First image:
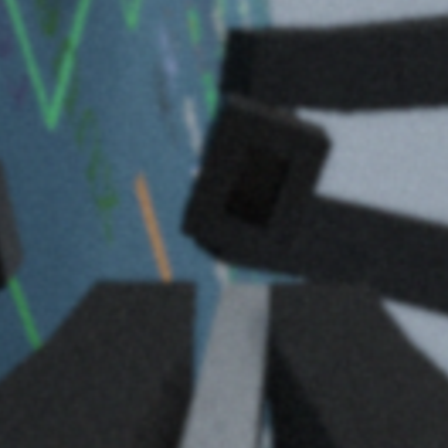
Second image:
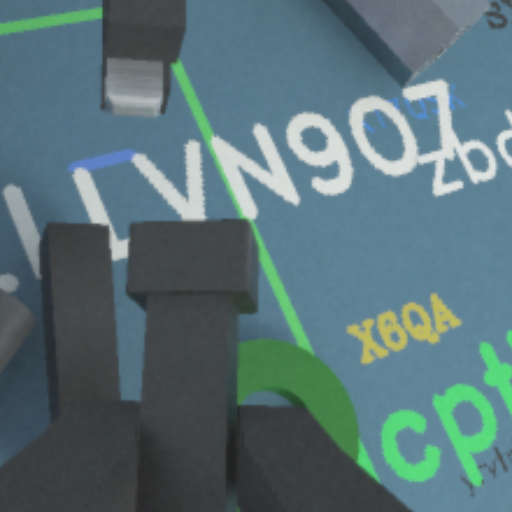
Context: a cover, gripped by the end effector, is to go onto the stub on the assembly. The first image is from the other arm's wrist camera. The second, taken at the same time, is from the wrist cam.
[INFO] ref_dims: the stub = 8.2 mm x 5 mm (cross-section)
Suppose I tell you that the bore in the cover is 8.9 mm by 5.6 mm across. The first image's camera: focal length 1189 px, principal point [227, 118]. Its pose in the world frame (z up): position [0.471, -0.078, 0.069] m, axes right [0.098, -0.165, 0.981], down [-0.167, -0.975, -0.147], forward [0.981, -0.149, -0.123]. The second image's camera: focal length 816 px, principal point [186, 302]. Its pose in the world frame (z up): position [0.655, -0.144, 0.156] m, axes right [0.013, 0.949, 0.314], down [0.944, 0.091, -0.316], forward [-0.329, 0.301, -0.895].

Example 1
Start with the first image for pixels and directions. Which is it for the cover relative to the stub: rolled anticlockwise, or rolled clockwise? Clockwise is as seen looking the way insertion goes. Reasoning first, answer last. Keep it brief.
Across its leading end, its midline runs from [201, 168] to [311, 206]
Matched to the stub, that would run from [198, 186] to [315, 188]
So it's rolled about 19° anticlockwise
Answer: anticlockwise
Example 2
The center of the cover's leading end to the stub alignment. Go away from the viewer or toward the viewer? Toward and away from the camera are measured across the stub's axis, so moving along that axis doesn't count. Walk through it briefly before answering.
The first image: leading end at [256, 187], stub at [247, 319]
The second image: leading end at [196, 235], stub at [133, 111]
Let g be the gap along the axis, d the offset away from the first image's camera, and s the offset to the right in the first image
s ≈ -1.6 mm
In the first image it looks 15.3 mm out along the axis: 0.33 g - 0.94 d - 0.02 s = 15.3
In the second image it looks 17.2 mm out along the axis: 0.86 g + 0.05 d - 0.51 s = 17.2
Solving: g = 19.6 mm, d = -9.4 mm
Answer: away
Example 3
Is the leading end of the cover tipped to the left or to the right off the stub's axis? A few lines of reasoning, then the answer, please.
Leading end at [256, 187]
50 mm back along its center line: [246, 127]
If it were straight, that would be at [271, 118]
The difference has a component of 22.8 px to the left
At about 6.29 px/mm, that's 22.8 / 6.29 = 3.6 mm
Its back end leans asin(3.6 / 50) = 4° that way, so its leading end points to the right
Answer: right
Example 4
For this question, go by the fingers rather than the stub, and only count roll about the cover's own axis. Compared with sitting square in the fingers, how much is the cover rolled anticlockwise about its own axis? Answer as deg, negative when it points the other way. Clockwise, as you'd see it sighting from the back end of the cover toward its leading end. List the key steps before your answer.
Across its leading end, its midline runs from [201, 168] to [311, 206]
Square in the fingers, that would run from [198, 178] to [314, 196]
So it's rolled about 11° anticlockwise
Answer: +11
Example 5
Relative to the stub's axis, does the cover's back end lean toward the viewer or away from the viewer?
away
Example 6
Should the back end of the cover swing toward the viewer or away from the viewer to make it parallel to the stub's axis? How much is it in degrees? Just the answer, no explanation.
toward, 2°
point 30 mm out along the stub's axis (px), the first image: [259, 242]
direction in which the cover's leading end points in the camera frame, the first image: [0.01, 0.14, -0.99]
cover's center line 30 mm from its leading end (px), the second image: [189, 444]
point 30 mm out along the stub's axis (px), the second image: [130, 301]
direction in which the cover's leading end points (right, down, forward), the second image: [0.04, -0.97, 0.23]
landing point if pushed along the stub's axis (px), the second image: [195, 116]
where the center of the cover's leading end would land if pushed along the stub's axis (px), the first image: [247, 229]
